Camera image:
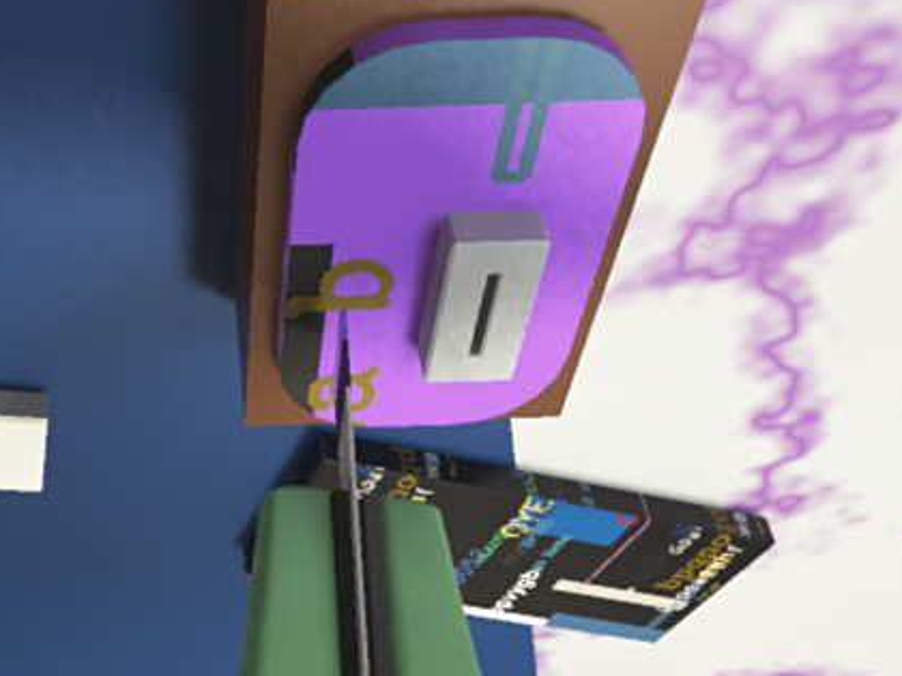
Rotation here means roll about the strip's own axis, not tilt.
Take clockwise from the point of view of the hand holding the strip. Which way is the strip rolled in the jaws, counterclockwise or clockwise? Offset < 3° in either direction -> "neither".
Counterclockwise
